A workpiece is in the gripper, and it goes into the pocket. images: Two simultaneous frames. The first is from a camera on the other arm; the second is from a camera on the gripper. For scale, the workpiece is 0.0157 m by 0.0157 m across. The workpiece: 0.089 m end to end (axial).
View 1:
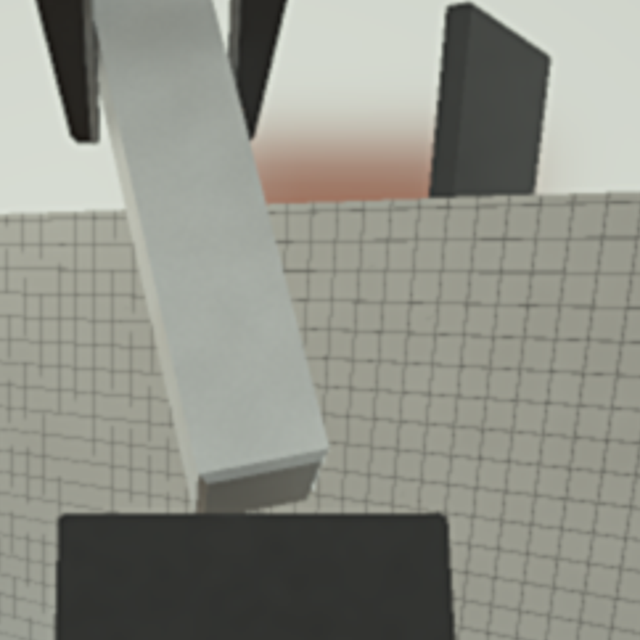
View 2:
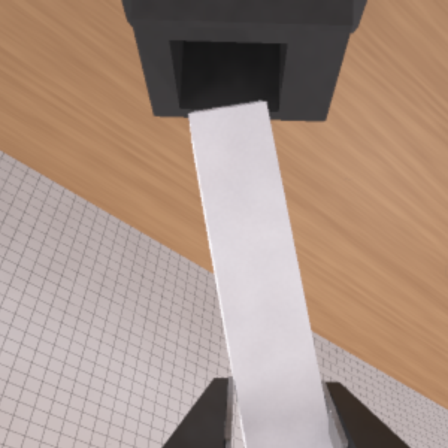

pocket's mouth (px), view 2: [228, 79]
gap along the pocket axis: 8.6 mm
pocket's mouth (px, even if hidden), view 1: [262, 552]
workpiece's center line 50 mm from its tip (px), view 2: [269, 354]
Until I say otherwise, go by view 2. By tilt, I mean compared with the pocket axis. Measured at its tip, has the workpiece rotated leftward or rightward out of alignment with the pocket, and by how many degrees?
Leftward, 12°
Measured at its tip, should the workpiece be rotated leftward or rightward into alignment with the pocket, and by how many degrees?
Rightward, 12°
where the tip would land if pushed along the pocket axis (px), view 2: [228, 88]
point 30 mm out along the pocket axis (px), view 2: [223, 215]
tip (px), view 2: [226, 125]
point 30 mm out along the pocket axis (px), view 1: [258, 321]
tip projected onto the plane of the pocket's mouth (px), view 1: [261, 559]
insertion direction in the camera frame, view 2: [0.04, -0.99, 0.15]
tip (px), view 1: [260, 492]
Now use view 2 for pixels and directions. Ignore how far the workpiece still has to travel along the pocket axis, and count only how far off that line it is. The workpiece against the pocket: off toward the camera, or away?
away
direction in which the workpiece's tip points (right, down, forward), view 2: [-0.17, -0.97, 0.14]
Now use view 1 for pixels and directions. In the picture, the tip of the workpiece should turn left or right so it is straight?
left
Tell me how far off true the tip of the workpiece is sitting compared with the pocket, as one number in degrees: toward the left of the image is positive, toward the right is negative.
-12°
